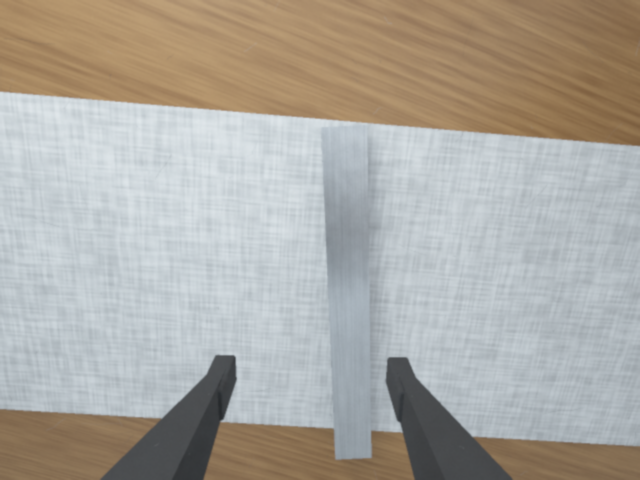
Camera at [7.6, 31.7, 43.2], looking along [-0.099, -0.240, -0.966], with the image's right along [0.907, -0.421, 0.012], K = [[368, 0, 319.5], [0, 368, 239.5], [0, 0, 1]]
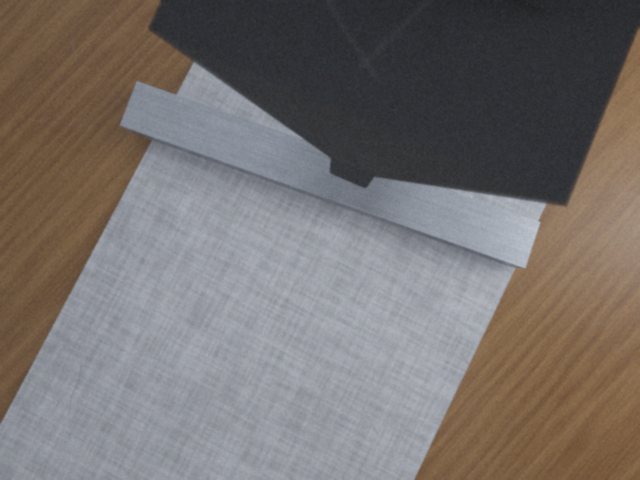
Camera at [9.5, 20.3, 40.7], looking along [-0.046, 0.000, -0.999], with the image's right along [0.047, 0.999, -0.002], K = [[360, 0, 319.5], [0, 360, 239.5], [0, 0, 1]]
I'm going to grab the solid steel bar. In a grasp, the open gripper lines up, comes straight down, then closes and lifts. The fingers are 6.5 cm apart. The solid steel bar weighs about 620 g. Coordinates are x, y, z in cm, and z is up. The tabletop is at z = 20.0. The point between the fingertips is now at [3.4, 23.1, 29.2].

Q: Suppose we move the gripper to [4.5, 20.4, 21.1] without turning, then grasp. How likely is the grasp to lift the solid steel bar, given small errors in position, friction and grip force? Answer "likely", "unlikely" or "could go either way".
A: could go either way

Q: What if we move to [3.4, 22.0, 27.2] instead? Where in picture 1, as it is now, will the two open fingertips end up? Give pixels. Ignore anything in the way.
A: [256, 361] and [388, 362]

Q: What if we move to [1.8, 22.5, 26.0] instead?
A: [228, 353] and [352, 354]

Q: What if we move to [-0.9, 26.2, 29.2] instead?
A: [114, 349] and [267, 351]

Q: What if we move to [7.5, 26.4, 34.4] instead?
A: [274, 329] and [516, 333]
